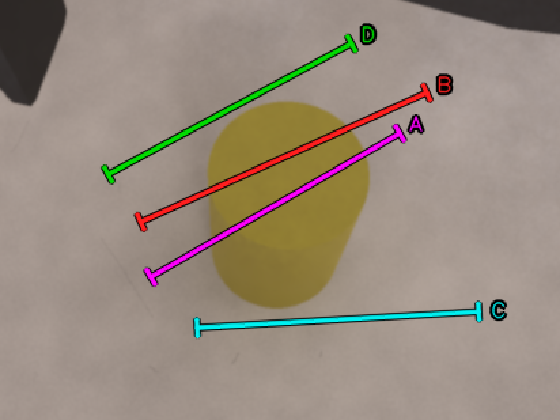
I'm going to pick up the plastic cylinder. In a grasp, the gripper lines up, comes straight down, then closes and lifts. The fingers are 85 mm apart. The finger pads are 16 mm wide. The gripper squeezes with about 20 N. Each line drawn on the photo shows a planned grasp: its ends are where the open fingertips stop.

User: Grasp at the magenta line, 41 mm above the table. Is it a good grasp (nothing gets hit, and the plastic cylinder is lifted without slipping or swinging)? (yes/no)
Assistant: yes
